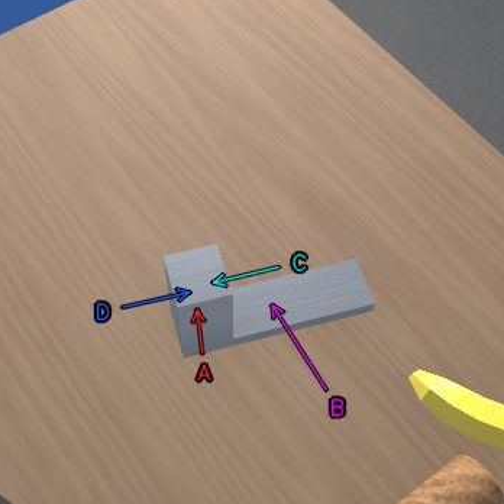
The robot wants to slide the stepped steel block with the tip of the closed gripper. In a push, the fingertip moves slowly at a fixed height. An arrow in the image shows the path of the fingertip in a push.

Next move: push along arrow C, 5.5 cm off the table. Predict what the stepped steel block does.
It slides along with almost no turn.
